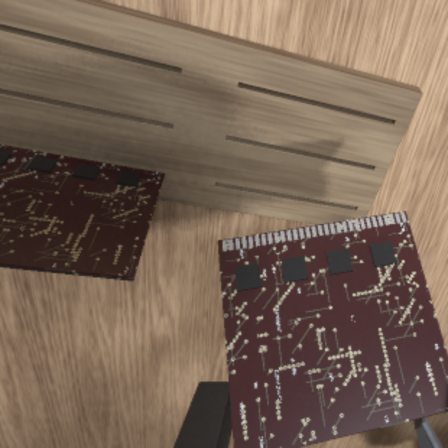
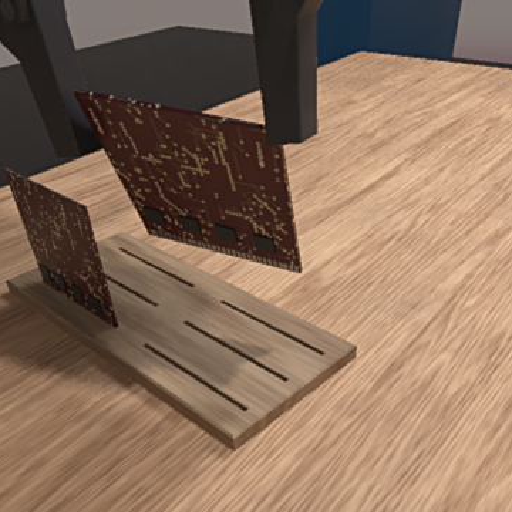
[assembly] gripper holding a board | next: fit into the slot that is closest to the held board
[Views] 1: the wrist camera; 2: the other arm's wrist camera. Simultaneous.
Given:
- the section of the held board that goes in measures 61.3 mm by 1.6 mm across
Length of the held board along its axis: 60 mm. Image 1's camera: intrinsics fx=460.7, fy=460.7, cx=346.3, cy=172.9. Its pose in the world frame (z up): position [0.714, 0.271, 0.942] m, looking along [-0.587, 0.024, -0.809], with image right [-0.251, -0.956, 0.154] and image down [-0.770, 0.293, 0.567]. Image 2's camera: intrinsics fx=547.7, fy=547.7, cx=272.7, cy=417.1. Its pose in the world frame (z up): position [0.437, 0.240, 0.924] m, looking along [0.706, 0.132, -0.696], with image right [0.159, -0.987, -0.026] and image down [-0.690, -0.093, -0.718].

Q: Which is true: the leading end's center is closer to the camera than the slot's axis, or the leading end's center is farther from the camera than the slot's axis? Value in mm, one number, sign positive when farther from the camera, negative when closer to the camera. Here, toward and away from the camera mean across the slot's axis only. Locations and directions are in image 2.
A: -0.1

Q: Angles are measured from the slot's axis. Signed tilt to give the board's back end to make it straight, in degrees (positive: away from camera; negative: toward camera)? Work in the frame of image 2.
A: +25°

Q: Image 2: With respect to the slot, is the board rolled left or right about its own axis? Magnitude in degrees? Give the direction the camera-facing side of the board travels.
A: 19° right

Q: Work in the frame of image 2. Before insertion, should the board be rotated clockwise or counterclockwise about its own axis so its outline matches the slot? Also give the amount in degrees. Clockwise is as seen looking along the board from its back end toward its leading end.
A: 19° clockwise

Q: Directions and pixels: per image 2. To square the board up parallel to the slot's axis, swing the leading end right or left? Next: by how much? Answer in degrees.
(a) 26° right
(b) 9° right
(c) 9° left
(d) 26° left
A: c
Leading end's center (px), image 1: [314, 225]
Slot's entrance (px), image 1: [304, 153]
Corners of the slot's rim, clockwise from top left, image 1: [228, 136], [374, 166], [372, 170], [227, 140]
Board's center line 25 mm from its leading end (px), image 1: [329, 302]
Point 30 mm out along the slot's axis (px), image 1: [310, 199]
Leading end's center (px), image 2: [222, 252]
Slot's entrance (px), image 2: [232, 348]
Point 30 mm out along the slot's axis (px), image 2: [226, 285]
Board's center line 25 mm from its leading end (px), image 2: [205, 203]
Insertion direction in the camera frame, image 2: [0.03, 0.72, 0.70]
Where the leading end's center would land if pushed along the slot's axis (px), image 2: [232, 348]
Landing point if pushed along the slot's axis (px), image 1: [304, 154]

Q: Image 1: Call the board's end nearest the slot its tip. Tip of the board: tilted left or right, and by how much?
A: Left by 2°

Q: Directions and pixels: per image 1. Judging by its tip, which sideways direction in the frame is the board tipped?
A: Left

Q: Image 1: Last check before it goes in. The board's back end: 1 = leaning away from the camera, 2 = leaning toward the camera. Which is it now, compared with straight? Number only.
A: 1

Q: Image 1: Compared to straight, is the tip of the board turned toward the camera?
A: Yes
